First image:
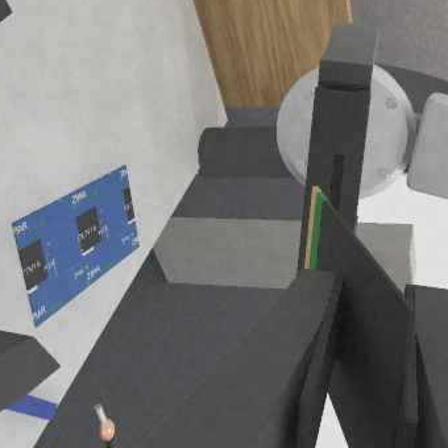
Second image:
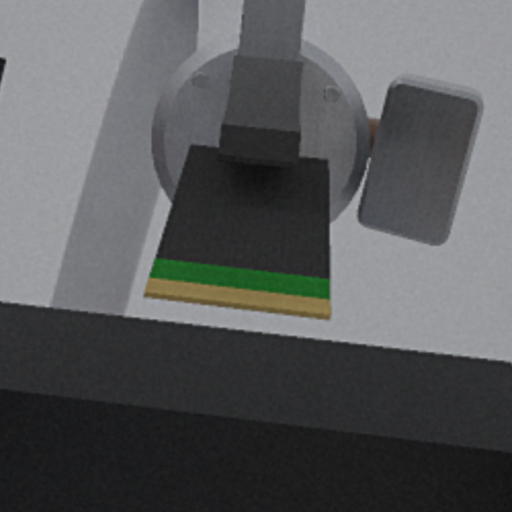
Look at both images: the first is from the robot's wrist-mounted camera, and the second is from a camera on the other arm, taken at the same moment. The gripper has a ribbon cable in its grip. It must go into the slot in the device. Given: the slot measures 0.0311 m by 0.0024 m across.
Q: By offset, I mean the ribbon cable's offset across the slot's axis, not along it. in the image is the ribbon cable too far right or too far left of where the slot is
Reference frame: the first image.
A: too far left

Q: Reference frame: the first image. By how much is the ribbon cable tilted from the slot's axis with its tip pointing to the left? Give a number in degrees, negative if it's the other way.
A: +16

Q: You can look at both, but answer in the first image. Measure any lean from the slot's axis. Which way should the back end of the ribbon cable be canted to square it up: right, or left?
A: It should be canted left.

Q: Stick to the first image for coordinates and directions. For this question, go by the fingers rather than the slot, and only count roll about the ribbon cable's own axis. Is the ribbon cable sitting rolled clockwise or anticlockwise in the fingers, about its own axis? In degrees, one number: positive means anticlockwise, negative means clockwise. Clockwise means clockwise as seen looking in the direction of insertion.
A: 0
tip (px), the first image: (308, 254)
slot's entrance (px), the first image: (333, 210)
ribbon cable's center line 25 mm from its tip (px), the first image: (335, 307)
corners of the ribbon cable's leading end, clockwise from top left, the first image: (312, 187), (317, 187), (304, 318), (299, 318)
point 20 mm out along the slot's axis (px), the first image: (328, 234)
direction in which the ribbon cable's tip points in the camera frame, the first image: [-0.25, -0.21, 0.95]
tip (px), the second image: (236, 306)
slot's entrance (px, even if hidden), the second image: (219, 379)
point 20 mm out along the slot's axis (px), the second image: (228, 321)
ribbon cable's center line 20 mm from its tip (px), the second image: (246, 240)
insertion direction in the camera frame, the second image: [-0.08, 0.17, -0.98]
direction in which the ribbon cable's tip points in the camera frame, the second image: [-0.12, 0.44, -0.89]
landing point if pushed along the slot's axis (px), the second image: (223, 406)
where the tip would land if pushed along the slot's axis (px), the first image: (321, 206)

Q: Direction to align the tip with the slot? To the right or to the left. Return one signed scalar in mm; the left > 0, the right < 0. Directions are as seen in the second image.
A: +0.9
